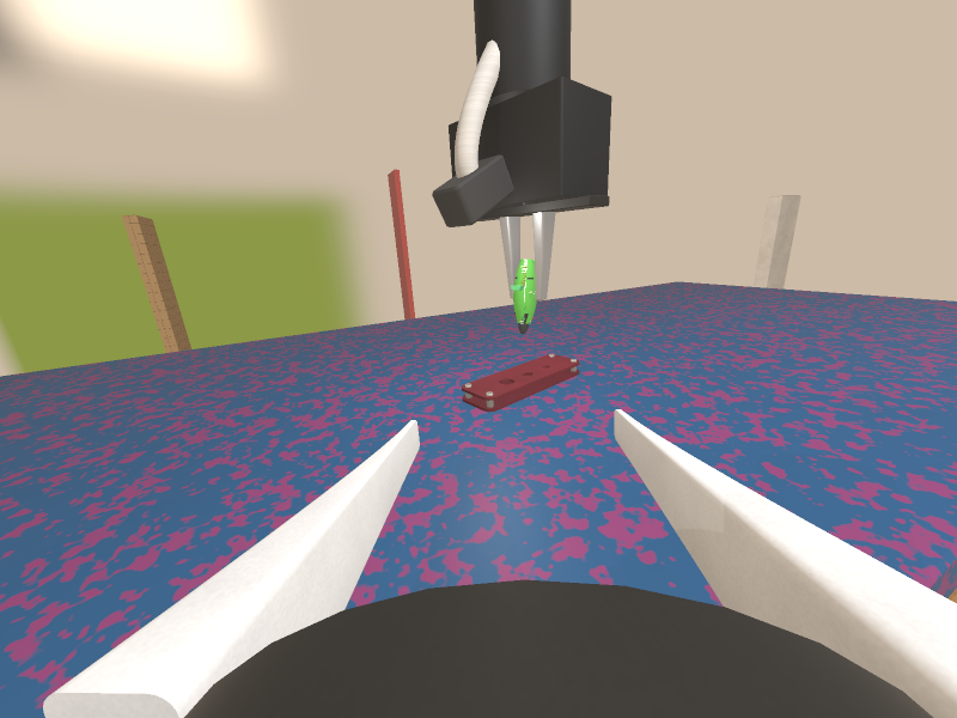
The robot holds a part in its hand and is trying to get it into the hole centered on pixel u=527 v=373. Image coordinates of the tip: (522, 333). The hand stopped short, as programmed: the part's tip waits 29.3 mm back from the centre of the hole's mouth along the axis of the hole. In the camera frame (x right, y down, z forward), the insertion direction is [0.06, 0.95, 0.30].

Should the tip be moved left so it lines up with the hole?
no
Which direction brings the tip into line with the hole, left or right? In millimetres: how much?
2.8 mm right
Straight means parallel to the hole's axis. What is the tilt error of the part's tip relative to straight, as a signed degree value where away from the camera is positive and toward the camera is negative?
-5°
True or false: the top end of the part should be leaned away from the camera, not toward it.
False
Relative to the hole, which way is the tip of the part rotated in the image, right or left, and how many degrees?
Left, 5 degrees
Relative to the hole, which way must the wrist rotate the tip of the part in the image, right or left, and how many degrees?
Right, 5 degrees
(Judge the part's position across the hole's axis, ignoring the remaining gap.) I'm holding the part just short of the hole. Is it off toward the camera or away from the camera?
It's off away from the camera.
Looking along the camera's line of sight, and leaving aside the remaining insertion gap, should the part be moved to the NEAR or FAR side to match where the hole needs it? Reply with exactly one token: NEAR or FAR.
NEAR
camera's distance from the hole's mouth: 28.7 cm
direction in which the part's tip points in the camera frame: [-0.04, 0.97, 0.22]
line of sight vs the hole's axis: 70°
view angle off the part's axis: 82°
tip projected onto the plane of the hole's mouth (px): (523, 368)
